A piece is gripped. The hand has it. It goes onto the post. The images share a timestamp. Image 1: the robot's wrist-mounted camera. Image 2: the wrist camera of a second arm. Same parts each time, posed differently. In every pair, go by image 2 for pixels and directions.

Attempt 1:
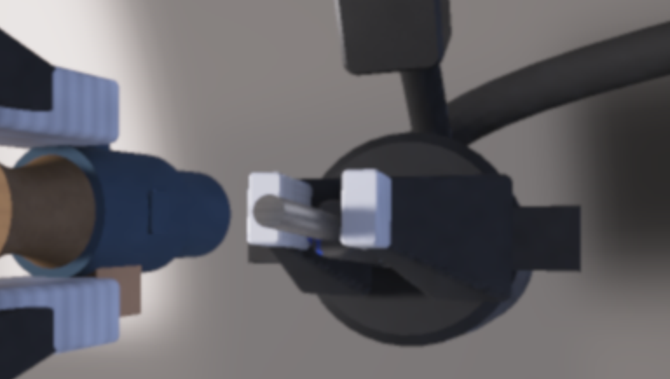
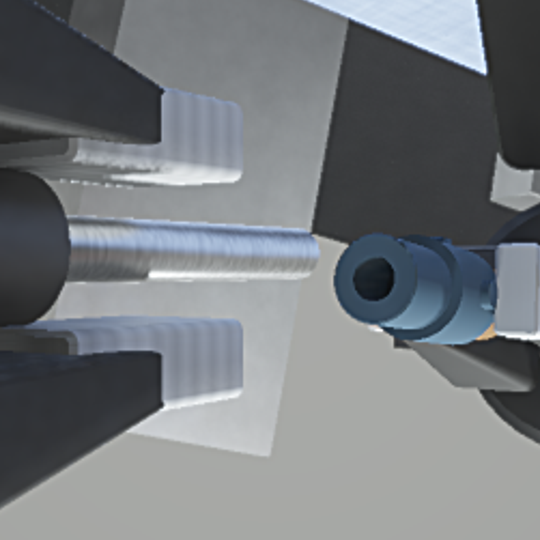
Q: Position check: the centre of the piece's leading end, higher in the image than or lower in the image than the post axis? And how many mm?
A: lower, 3.3 mm
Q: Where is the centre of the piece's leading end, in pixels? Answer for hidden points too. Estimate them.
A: [373, 278]
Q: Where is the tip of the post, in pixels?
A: [297, 253]

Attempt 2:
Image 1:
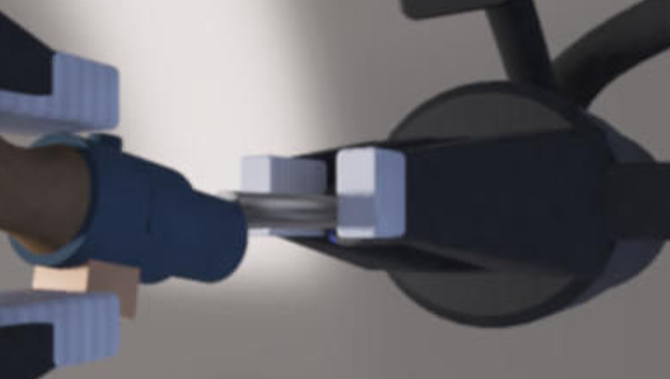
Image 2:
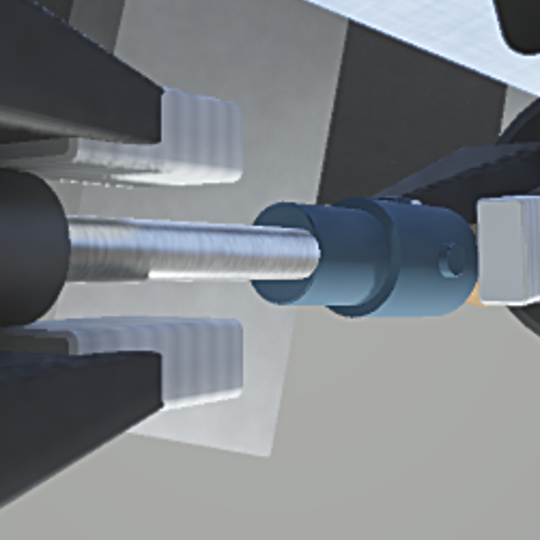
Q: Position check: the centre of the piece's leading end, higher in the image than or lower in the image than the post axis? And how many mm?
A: 0.0 mm
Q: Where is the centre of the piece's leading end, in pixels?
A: [279, 253]
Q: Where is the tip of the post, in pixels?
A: [297, 253]

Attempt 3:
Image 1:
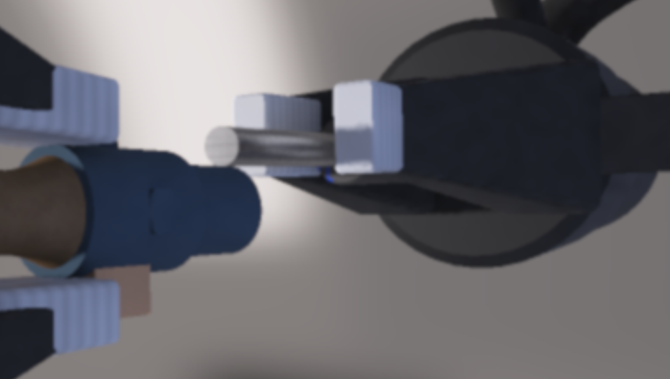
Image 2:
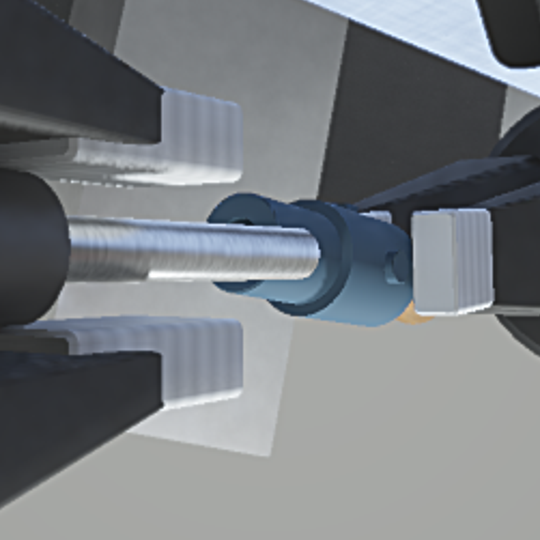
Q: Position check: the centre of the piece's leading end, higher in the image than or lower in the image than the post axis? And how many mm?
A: higher, 1.2 mm
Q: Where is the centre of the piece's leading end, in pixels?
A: [237, 242]
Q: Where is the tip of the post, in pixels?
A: [297, 253]

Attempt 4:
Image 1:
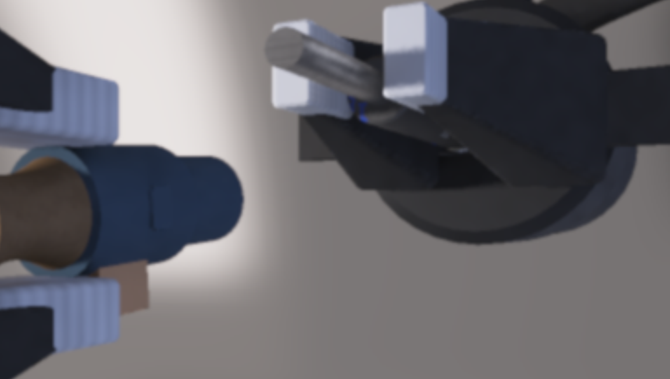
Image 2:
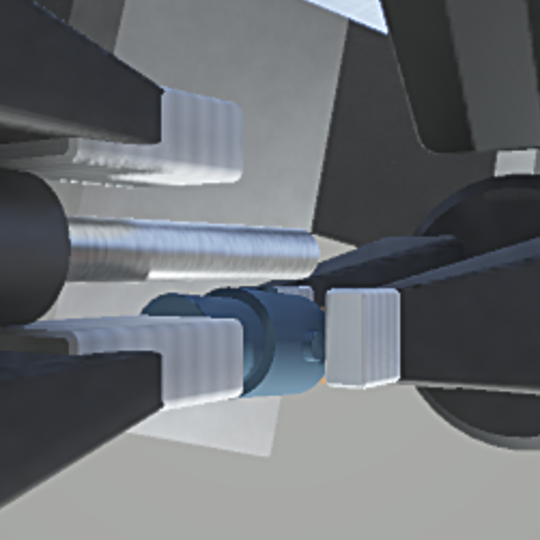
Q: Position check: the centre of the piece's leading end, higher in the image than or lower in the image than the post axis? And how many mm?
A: lower, 10.3 mm
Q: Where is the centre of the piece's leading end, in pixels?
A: [169, 341]
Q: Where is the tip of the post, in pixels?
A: [297, 253]

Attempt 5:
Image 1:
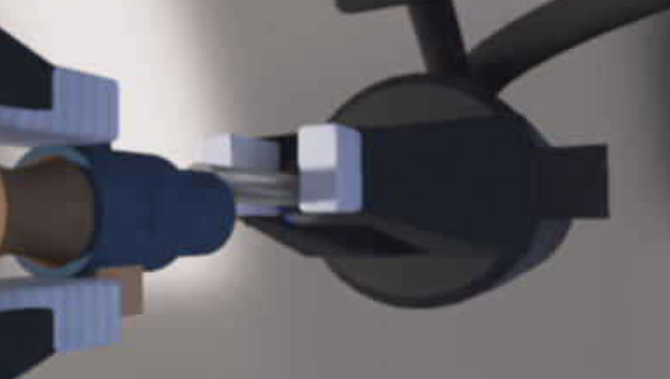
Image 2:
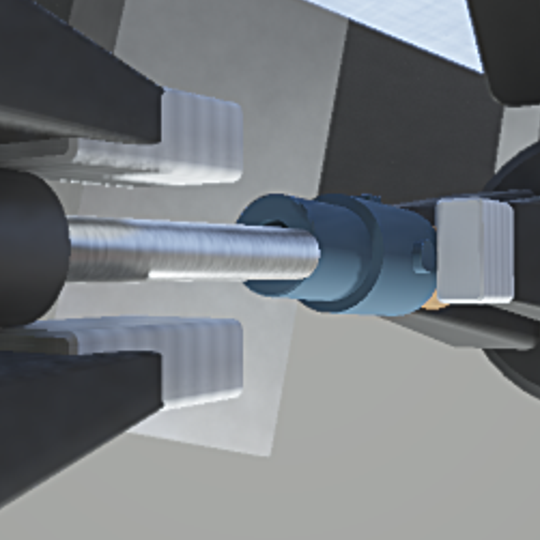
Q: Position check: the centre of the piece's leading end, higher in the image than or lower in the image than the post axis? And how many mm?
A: higher, 1.0 mm
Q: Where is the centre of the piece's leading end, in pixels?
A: [271, 244]
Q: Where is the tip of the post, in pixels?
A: [297, 253]

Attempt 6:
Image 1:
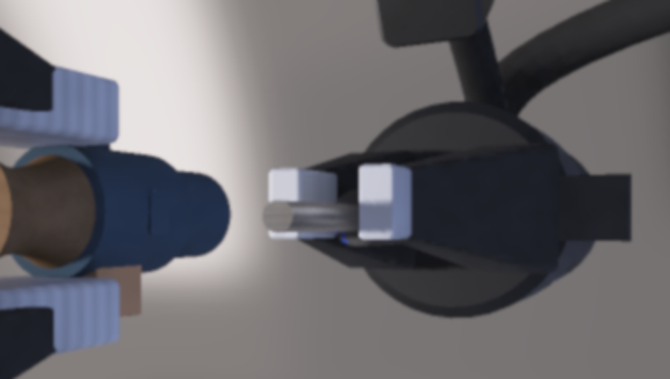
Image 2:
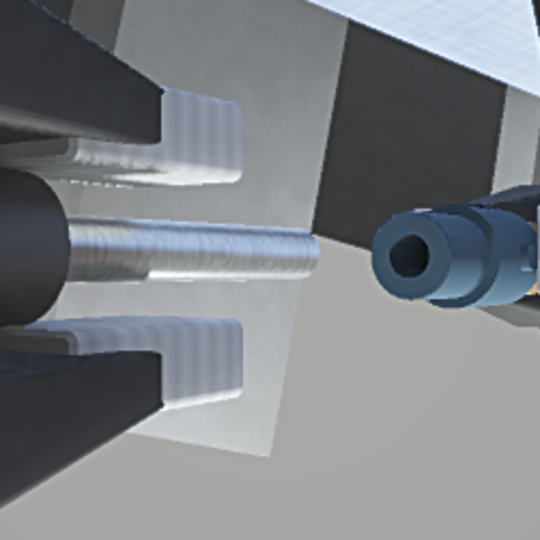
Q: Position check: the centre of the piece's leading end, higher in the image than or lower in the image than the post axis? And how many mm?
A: 0.0 mm
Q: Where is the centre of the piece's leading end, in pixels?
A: [409, 255]
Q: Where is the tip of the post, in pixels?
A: [297, 253]
